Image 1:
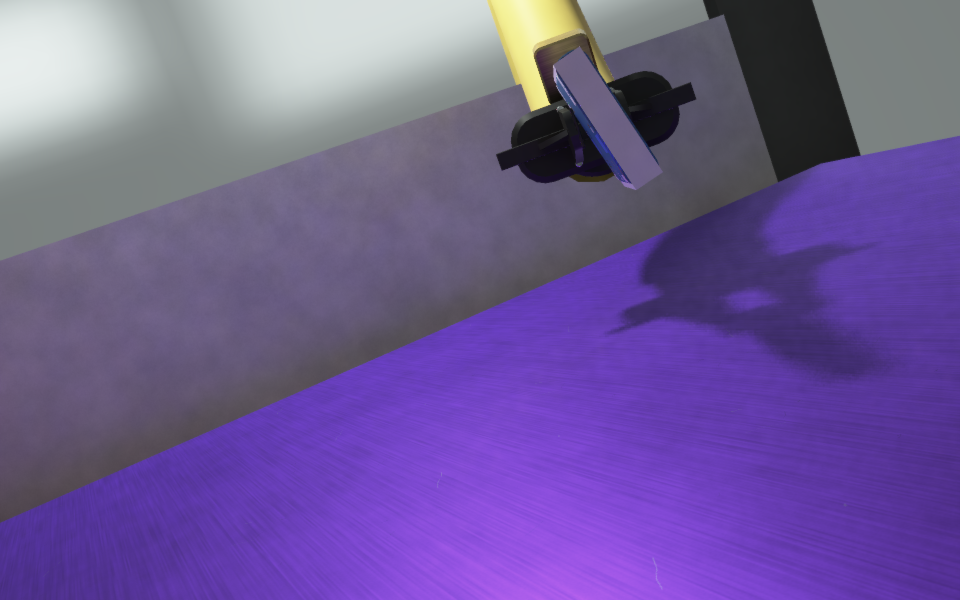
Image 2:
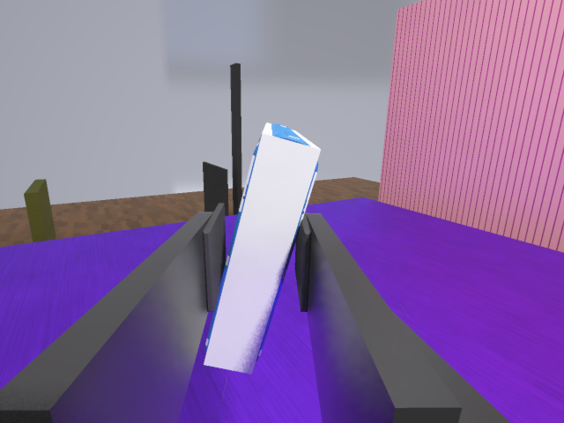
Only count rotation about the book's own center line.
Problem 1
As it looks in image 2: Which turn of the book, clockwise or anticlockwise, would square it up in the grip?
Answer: anticlockwise
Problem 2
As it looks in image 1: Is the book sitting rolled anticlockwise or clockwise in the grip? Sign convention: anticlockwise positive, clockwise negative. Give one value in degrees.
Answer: 14.3
